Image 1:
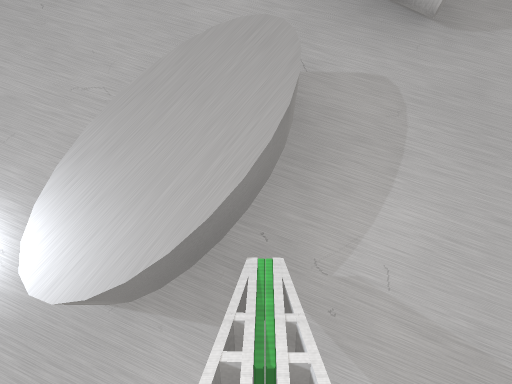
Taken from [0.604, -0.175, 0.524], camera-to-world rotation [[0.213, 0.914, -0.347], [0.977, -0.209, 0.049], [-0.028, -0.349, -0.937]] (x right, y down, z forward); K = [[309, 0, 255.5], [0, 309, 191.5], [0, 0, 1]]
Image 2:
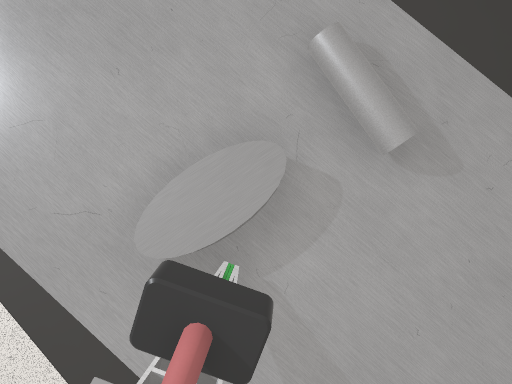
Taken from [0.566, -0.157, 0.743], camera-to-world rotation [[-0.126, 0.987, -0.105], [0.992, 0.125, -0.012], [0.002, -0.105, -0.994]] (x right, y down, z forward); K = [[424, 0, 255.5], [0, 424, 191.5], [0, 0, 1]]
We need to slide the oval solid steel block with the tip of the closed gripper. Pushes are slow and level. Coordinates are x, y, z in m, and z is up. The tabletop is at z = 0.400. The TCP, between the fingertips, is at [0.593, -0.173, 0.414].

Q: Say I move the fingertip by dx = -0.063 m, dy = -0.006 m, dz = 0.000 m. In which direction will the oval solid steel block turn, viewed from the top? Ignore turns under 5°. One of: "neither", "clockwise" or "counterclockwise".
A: counterclockwise

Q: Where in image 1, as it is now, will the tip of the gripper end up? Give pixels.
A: [217, 122]

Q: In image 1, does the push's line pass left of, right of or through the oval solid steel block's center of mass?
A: Right of it
